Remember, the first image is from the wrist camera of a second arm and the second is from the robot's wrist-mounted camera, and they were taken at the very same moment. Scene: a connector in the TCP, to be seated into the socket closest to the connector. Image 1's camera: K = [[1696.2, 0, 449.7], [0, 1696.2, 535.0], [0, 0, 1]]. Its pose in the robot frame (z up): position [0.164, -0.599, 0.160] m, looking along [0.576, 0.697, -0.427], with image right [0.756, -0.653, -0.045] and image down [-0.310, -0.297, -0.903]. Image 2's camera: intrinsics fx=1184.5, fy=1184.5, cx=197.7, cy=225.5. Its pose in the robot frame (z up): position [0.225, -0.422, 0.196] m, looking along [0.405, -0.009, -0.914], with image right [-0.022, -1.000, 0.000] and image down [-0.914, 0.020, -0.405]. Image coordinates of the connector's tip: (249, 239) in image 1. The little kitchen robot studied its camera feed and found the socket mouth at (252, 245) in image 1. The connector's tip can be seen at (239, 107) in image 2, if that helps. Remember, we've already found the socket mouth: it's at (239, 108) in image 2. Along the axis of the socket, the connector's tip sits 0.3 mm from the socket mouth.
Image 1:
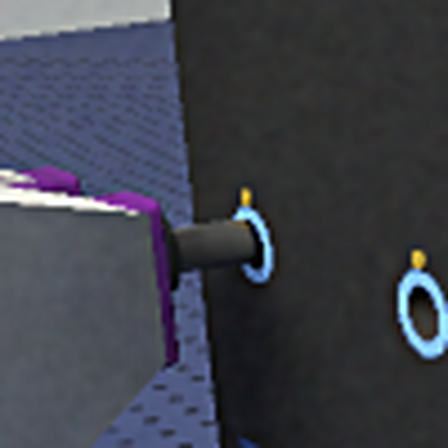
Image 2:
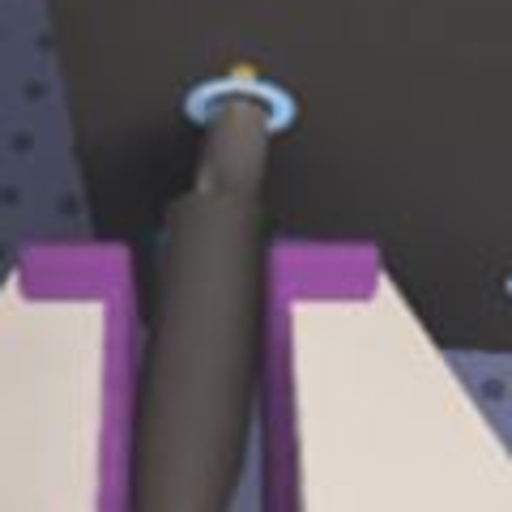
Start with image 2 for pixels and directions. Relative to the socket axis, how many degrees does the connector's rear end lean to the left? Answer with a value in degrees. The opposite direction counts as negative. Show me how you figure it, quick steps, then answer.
Leading end at (239, 107)
30 mm back along its center line: (188, 435)
If it were straight, that would be at (216, 442)
The difference has a component of 28.4 px to the left
At about 12.87 px/mm, that's 28.4 / 12.87 = 2.2 mm
Its rear end leans asin(2.2 / 30) = 4° that way, so its leading end points to the right
So: 4
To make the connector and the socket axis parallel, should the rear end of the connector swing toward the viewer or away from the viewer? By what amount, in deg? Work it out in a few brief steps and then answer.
If it were straight, the connector would be seen about 60° from end-on
It's seen about 59° from end-on
Its rear end leans 60 - 59 = 1° toward the viewer, so its leading end points away from the viewer
So: 1° away
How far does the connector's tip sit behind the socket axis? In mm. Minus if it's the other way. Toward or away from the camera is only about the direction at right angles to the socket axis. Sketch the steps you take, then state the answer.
Image 2: leading end at (239, 107), socket at (239, 108)
Image 1: leading end at (249, 239), socket at (252, 245)
Let g be the gap along the axis, d the offset away from image 2's camera, and s the offset to the right in image 2
s ≈ 0.0 mm
In image 2 it looks -0.1 mm out along the axis: 0.87 g + 0.49 d = -0.1
In image 1 it looks -0.7 mm across the axis (down is positive): 0.96 d + 0.29 s = -0.7
Solving: g = 0.3 mm, d = -0.7 mm
So: -0.7
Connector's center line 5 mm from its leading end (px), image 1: (212, 245)
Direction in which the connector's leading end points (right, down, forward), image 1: [0.86, -0.23, 0.46]
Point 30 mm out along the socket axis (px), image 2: (216, 440)
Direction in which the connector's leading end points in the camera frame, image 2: [0.15, -0.89, 0.43]
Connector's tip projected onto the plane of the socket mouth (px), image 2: (240, 104)
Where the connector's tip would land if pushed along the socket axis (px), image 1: (251, 239)
